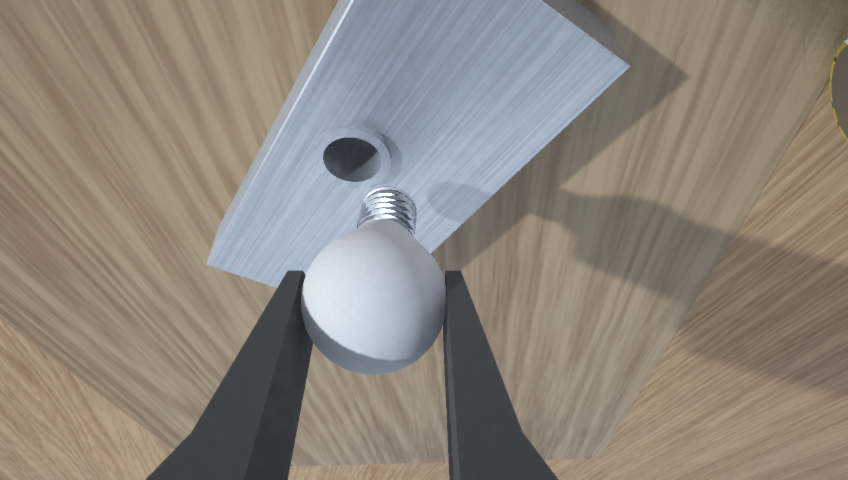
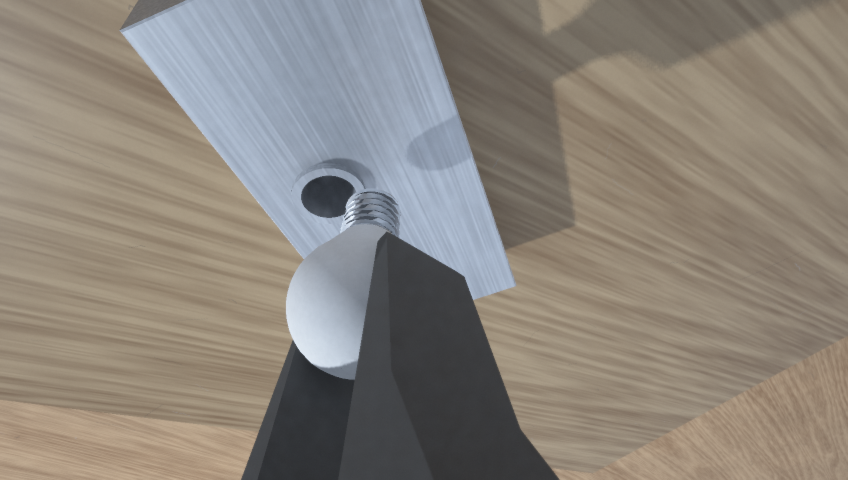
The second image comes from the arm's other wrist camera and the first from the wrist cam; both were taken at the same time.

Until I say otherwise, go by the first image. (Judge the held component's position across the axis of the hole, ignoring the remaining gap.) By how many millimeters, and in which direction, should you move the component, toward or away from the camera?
4.7 mm toward the camera
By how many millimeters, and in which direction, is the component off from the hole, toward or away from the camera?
4.7 mm away from the camera
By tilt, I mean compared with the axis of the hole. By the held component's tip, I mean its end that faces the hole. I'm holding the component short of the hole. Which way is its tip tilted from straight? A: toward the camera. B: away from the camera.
B
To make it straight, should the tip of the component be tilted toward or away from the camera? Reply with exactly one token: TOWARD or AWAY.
TOWARD
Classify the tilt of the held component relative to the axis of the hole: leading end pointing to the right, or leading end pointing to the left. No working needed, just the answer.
Right
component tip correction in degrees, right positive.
-4
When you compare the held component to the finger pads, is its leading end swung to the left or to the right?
Right
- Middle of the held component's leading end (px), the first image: (389, 207)
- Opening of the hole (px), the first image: (352, 160)
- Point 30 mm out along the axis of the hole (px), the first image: (338, 273)
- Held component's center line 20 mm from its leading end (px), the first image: (379, 272)
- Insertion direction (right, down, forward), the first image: [0.00, -0.76, 0.65]
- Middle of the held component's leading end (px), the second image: (373, 209)
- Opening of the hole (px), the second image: (329, 197)
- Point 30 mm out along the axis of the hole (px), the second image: (332, 302)
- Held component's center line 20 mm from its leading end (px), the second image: (363, 277)
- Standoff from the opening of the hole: 8.5 mm
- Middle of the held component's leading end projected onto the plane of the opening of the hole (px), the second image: (370, 184)
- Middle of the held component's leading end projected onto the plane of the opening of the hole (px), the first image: (390, 180)
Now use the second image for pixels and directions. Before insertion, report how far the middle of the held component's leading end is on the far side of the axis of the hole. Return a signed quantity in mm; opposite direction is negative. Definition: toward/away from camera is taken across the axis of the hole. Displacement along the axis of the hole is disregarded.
-3.1
